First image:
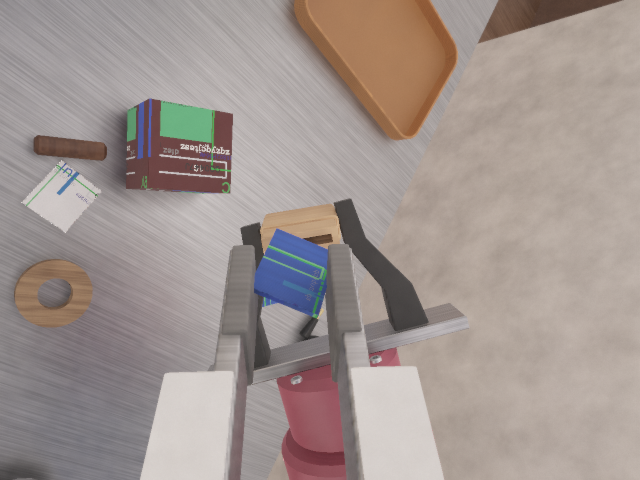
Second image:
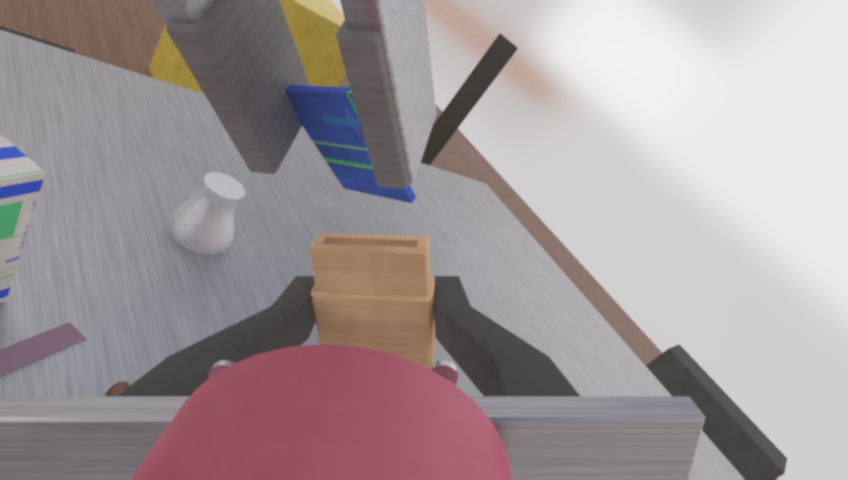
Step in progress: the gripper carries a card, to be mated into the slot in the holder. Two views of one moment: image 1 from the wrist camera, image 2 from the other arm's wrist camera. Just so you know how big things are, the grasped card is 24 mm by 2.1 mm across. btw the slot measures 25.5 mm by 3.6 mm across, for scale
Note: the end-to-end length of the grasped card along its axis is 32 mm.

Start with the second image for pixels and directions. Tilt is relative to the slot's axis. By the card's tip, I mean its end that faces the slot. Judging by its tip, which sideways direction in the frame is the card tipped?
Right

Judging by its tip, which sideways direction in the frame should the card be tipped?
Left

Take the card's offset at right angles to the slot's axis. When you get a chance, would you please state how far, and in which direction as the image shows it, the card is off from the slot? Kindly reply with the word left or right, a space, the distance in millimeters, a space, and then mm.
right 3.2 mm

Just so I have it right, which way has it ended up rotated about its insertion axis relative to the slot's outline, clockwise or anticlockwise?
Clockwise

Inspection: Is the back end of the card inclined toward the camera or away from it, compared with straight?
The back end is inclined 16° toward the camera.

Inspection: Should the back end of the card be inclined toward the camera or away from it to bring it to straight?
The back end should be inclined 16° away from the camera.

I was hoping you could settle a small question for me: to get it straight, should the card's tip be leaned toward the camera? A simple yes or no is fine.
Yes

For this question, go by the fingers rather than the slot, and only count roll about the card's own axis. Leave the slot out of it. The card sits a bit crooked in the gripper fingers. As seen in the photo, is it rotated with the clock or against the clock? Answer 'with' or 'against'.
with

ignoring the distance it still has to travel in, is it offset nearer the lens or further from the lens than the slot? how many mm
further from the lens, 2.9 mm
